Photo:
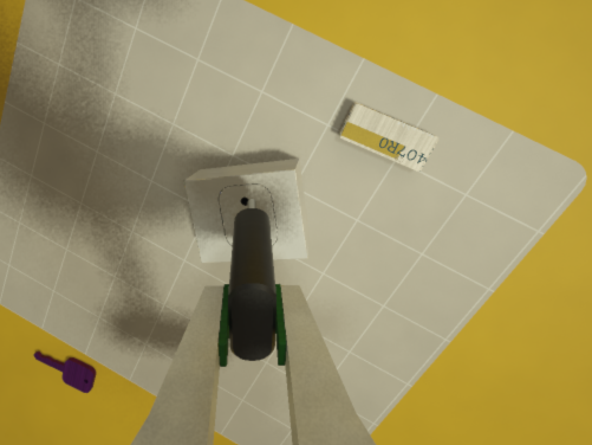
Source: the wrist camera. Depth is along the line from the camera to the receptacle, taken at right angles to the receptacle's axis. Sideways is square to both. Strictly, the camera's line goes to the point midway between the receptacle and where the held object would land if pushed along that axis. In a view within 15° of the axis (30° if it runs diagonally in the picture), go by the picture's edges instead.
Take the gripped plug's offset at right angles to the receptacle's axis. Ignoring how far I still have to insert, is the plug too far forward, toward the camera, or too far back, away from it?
It's too far forward.
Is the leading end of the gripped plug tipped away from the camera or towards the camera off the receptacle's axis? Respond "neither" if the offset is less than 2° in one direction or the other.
towards
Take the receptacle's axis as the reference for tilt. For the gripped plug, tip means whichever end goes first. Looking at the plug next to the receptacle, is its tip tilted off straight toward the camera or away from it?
Its tip is tilted off toward the camera.
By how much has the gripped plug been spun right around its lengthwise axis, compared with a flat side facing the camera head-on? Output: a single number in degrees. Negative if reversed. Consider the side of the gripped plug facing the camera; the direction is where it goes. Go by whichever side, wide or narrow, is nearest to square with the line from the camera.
0
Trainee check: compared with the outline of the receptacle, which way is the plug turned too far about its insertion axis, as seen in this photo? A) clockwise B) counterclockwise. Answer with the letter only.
A
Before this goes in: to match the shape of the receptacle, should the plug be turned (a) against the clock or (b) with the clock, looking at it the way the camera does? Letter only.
a
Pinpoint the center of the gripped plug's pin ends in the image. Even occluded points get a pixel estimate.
(252, 217)
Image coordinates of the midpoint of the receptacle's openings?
(247, 217)
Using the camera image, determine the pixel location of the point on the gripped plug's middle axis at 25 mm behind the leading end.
(252, 248)
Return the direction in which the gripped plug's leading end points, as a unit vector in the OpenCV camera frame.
[-0.02, -0.42, 0.91]
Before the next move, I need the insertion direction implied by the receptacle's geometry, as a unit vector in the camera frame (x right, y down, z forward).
[0.20, -0.25, 0.95]
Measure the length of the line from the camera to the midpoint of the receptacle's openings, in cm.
19.0 cm
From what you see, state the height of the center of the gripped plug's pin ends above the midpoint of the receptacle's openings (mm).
10.1
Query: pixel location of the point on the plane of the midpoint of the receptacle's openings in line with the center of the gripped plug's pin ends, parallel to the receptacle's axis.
(256, 210)
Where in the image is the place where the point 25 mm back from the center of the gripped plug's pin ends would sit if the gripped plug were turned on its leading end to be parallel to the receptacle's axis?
(239, 239)
